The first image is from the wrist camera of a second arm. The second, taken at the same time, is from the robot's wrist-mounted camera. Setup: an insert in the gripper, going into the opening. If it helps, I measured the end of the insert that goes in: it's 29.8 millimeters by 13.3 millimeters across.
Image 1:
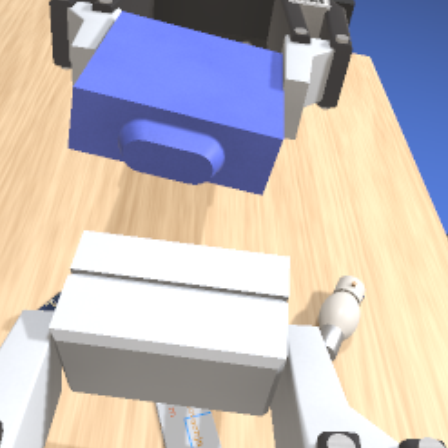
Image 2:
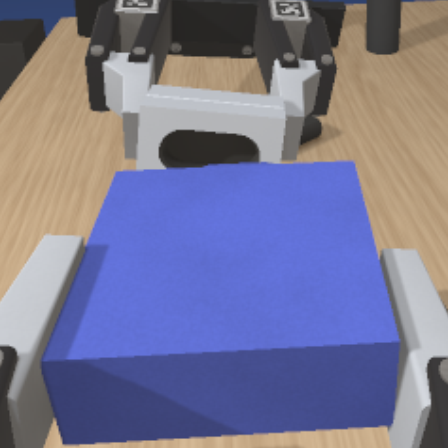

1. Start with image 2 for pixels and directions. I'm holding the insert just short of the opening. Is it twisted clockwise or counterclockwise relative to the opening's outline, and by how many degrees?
Counterclockwise, 9 degrees.

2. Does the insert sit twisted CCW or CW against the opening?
It sits twisted 9° CCW.

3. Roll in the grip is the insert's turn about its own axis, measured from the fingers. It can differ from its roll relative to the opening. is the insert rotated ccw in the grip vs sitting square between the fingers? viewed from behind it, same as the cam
yes

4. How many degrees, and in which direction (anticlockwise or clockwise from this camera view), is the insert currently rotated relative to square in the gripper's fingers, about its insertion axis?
7°, anticlockwise

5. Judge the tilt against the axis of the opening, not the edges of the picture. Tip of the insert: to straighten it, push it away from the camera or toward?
Away

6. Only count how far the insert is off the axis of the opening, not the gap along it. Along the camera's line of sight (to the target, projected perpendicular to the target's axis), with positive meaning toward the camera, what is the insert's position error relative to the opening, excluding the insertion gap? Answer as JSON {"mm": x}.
{"mm": 7}

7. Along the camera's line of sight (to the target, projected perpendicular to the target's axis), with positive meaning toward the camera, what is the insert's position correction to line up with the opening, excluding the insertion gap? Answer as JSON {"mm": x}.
{"mm": -7}

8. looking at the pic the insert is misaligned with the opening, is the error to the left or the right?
to the right
